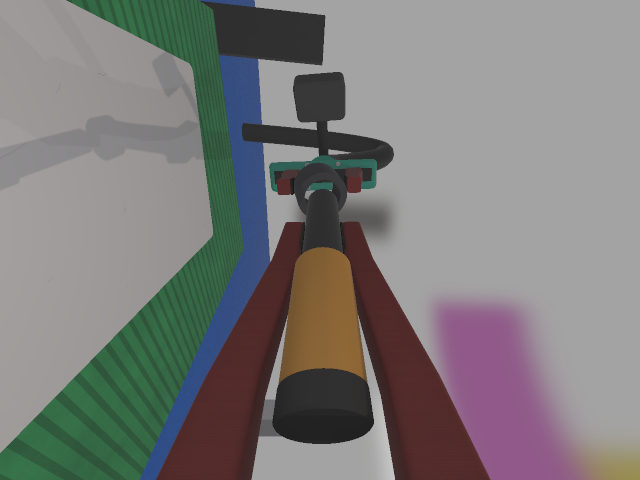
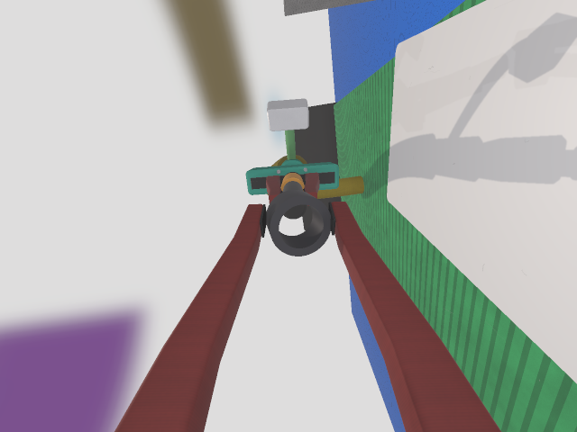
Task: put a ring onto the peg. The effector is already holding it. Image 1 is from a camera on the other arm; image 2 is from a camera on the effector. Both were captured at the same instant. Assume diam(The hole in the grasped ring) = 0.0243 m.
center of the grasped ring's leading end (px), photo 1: (322, 197)
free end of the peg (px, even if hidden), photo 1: (322, 201)
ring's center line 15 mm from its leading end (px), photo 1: (318, 188)
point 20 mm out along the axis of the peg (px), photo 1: (322, 187)
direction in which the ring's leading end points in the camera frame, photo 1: [0.24, 0.57, -0.79]
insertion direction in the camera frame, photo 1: [0.01, 0.58, -0.81]
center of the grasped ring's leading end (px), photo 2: (293, 217)
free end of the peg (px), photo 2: (293, 207)
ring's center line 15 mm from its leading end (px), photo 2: (299, 224)
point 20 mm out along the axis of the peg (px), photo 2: (293, 216)
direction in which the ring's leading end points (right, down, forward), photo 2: [-0.23, -0.27, 0.93]
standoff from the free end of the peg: 12 mm
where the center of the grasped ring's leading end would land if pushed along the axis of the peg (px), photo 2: (293, 211)
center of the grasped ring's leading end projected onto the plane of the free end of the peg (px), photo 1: (322, 205)

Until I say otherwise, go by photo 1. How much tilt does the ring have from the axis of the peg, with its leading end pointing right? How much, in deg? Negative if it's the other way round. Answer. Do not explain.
13

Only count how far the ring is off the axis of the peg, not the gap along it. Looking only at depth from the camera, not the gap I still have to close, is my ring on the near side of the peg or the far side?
It's on the far side.

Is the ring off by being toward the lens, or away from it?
Away from the lens, 3 mm.

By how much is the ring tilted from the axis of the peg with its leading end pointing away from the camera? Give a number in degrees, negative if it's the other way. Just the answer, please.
0
